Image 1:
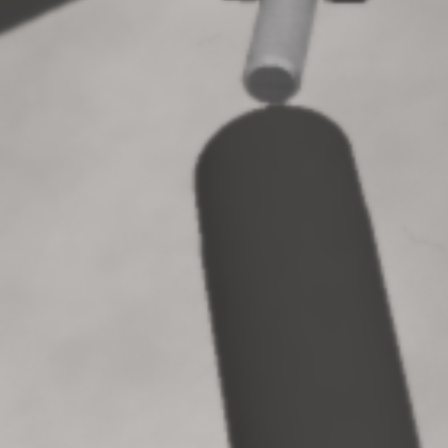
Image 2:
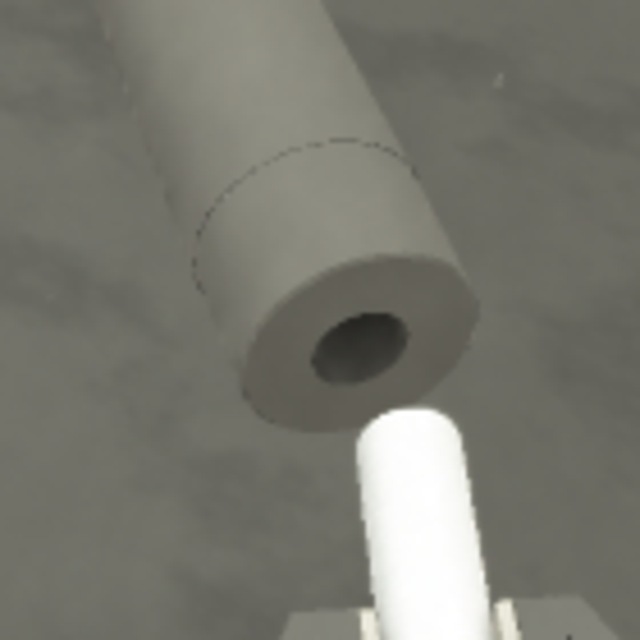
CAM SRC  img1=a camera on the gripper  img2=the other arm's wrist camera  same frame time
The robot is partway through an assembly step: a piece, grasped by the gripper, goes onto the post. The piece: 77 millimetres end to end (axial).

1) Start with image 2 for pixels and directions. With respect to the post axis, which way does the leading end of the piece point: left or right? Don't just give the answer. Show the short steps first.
Leading end at [359, 349]
30 mm back along its center line: [237, 81]
If it were straight, that would be at [326, 97]
The difference has a component of 84.9 px left
At about 12.86 px/mm, that's 84.9 / 12.86 = 6.6 mm
Its rear end leans asin(6.6 / 30) = 13° that way, so its leading end points right
So: Right
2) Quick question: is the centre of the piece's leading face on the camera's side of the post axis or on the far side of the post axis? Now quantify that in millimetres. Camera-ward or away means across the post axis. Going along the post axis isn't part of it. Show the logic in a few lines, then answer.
Image 2: leading end at [359, 349], post at [406, 439]
Image 1: leading end at [272, 172], post at [270, 84]
Let g be the gap along the axis, d the offset away from image 2's camera, and s the offset to the right in image 2
s ≈ -2.2 mm
In image 2 it looks 6.7 mm out along the axis: 0.7 g - 0.71 d - 0.01 s = 6.7
In image 1 it looks 8.9 mm out along the axis: 0.62 g + 0.79 d = 8.9
Solving: g = 11.7 mm, d = 2.1 mm
So: Far side, 2.1 mm
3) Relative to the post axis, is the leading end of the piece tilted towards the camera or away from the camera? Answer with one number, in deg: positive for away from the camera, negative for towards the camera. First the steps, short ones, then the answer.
Leading end at [359, 349]
30 mm back along its center line: [237, 81]
If it were straight, that would be at [326, 97]
The difference has a component of 39.9 px towards the camera
At about 10.69 px/mm, that's 39.9 / 10.69 = 3.7 mm
Its rear end leans asin(3.7 / 30) = 7° that way, so its leading end points away from the camera
So: 7
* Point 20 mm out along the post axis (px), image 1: [244, 207]
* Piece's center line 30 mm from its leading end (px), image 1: [307, 361]
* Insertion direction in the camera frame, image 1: [0.24, -0.80, 0.55]
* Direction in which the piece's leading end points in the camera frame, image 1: [0.01, -0.75, 0.66]
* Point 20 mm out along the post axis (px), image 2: [377, 244]
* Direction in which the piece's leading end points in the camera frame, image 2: [0.20, 0.77, -0.60]
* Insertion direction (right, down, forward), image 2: [-0.04, 0.74, -0.67]
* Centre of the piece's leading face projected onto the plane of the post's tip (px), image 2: [375, 467]
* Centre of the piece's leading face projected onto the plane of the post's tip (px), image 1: [287, 103]
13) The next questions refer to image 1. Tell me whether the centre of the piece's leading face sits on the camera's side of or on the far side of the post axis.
Far side
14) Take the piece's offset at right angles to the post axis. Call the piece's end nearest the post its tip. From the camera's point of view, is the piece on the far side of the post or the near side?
The far side
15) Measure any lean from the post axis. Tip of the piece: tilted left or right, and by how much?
Left by 13°
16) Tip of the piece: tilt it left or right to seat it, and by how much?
Right by 13°
